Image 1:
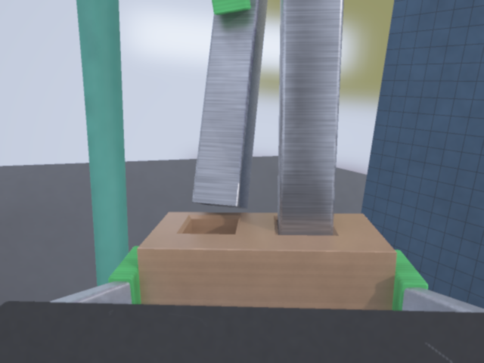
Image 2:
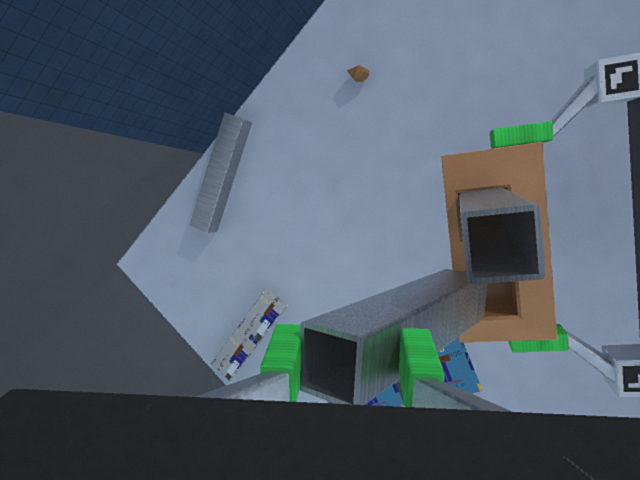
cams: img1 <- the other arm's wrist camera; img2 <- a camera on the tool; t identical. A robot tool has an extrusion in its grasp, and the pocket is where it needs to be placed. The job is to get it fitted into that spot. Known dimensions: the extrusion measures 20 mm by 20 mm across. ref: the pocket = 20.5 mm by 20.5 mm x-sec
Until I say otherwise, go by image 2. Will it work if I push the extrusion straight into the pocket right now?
Not yet. Tilt the extrusion's tail end 19.7 deg to the right and 2.4 deg toward the bottom of the picture, pivoting on its tip. Roll it 10.0 deg anticlockwise, as seen from its tail end. Shift the extrusion 12.3 mm to the right and 0.8 mm toward the bottom of the picture. Then guide it straight in.
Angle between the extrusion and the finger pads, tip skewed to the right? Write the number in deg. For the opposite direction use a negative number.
31.2
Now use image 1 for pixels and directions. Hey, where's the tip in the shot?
(220, 205)
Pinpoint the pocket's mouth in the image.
(211, 223)
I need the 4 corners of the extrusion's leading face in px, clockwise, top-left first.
(190, 201), (237, 206), (248, 209), (206, 205)
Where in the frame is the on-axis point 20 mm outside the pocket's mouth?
(210, 175)
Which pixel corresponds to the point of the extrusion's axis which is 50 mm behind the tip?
(232, 94)
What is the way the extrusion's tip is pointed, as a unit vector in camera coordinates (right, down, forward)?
[-0.10, 0.99, -0.12]
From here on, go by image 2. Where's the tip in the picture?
(463, 293)
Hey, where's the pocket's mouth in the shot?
(491, 295)
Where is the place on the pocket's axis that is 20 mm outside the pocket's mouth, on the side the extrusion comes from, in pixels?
(495, 307)
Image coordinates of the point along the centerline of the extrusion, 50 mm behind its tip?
(416, 318)
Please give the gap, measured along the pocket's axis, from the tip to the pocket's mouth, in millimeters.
4.2 mm
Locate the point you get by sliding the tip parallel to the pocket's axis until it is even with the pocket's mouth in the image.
(463, 291)
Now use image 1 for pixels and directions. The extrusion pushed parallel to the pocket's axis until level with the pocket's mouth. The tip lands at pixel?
(221, 214)
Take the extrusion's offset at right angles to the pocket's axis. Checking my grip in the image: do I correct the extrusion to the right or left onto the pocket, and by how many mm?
Left, 4.1 mm
